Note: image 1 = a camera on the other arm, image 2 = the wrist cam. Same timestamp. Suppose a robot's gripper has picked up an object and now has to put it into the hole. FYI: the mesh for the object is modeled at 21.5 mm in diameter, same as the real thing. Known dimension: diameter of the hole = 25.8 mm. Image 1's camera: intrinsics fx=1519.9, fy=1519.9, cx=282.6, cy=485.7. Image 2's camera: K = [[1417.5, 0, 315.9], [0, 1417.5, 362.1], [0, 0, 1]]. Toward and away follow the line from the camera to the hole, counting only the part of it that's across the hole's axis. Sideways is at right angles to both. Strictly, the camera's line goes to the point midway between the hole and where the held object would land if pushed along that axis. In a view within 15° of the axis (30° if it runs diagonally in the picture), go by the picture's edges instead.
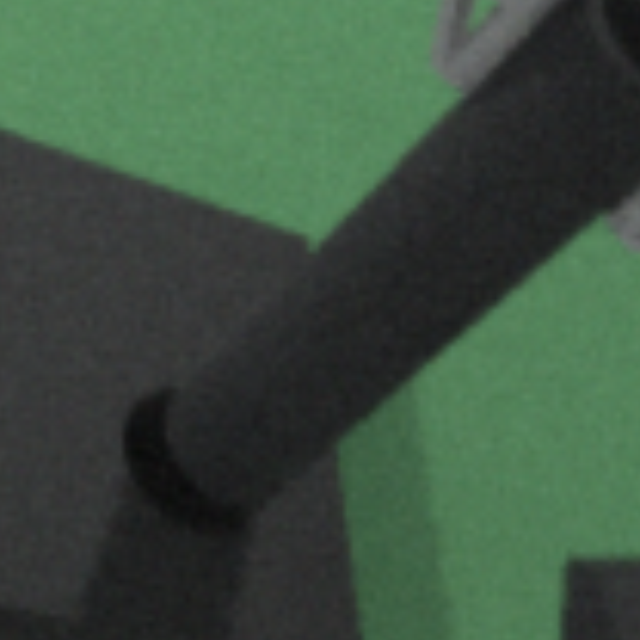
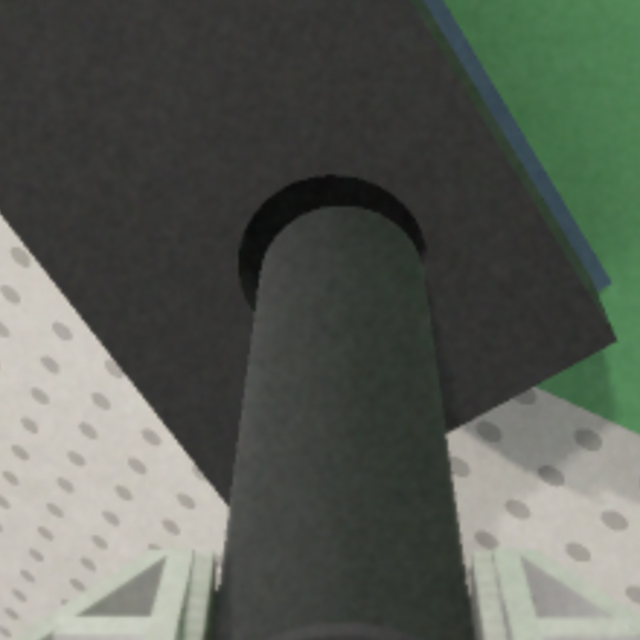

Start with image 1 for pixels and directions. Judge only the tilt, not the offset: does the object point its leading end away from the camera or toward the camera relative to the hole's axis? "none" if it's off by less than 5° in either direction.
none
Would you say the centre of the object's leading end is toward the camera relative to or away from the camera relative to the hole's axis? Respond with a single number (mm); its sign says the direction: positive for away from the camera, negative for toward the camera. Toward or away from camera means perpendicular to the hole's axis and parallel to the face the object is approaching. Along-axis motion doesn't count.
0.4
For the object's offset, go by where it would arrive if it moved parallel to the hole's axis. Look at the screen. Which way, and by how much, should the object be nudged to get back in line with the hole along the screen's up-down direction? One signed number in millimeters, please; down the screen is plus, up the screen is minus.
-1.2 mm
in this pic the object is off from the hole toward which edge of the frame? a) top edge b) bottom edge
b
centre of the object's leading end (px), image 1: (227, 443)
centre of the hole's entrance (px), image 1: (197, 461)
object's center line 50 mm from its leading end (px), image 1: (432, 249)
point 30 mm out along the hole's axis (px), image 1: (306, 356)
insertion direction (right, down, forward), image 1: [-0.54, 0.47, 0.70]
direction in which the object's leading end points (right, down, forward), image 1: [-0.54, 0.47, 0.70]
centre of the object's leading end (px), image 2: (342, 283)
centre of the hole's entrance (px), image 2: (332, 266)
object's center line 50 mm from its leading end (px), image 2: (342, 478)
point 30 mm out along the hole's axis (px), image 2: (331, 363)
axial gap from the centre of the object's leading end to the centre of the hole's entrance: 6.8 mm
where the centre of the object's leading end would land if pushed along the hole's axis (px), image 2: (342, 264)
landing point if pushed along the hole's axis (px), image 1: (204, 465)
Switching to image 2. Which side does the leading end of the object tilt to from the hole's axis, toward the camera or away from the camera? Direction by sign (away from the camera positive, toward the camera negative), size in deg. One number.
0
